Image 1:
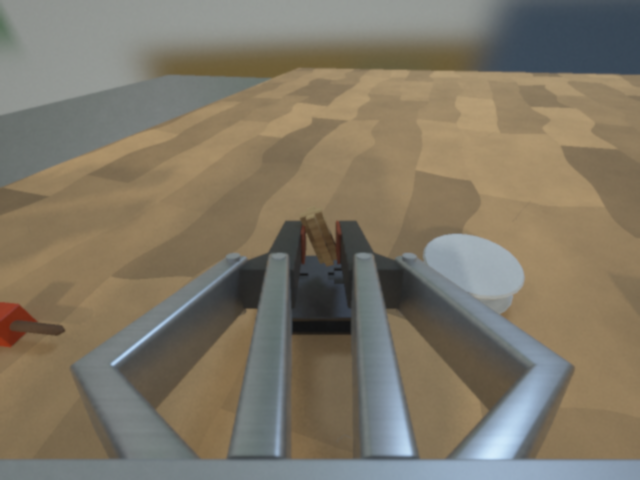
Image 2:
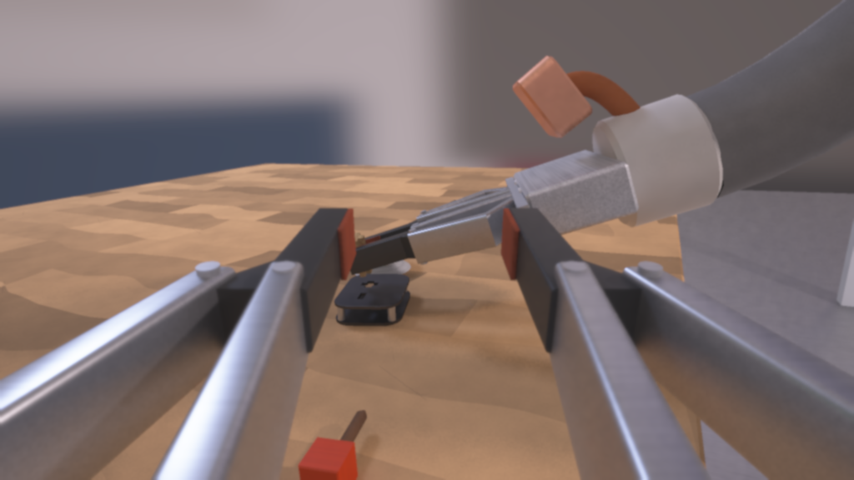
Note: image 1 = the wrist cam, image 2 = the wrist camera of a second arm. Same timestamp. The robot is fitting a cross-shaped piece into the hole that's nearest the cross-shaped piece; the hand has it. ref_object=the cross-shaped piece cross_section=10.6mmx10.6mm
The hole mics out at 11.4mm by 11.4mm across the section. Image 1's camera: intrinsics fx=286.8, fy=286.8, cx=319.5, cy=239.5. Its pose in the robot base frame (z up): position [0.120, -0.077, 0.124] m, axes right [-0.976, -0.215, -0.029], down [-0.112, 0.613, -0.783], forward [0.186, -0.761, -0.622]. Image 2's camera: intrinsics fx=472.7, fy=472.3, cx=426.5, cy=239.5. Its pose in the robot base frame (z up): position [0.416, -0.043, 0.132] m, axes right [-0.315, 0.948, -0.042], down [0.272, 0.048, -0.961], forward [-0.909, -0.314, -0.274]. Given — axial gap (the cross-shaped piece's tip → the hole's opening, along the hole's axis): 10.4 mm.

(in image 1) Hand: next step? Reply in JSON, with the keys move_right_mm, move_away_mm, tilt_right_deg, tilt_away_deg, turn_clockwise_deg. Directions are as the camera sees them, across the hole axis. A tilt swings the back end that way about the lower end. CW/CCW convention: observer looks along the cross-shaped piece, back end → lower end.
{"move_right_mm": 4.7, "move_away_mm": -1.6, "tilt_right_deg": 18, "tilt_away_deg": -3, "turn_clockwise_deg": 1}
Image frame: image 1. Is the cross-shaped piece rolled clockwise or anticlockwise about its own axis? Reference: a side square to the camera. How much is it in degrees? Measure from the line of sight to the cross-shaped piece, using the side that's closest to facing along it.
Clockwise, 13.1 degrees
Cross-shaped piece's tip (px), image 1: (329, 259)
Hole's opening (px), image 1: (338, 275)
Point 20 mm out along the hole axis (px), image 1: (339, 246)
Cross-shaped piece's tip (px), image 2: (364, 272)
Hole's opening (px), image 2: (369, 283)
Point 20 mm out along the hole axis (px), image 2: (367, 256)
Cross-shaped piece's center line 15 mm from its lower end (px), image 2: (359, 254)
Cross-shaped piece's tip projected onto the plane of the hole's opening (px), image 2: (365, 286)
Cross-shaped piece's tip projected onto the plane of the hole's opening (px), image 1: (330, 273)
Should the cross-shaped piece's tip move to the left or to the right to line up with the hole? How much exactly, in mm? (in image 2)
Right, 2.9 mm
